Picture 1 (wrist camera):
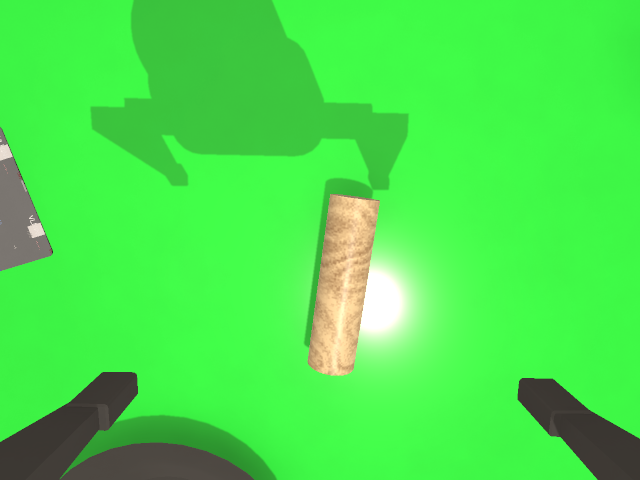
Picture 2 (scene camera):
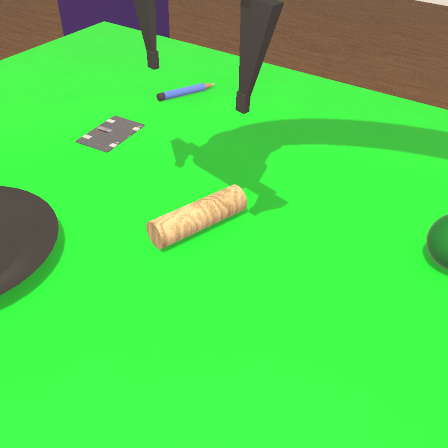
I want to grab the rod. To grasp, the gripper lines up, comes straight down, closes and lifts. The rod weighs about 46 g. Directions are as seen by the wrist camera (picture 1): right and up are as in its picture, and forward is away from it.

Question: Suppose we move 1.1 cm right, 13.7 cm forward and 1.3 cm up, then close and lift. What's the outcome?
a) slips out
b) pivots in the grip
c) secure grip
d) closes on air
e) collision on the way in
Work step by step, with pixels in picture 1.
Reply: Open fingertips: (255, 283) and (426, 286)
Their height above the table: 1.3 cm
Way in: clear.
The fingers overlap it by 1.7 cm from their tips.
Width at the pads: 3.0 cm
Once gripped, the pads press on it about 5° from head-on.
Weight: about 46 g
Center of mass: (342, 283), 0.1 cm horizontally from the middle of where it's gripped
The pads can hold that.
Answer: c
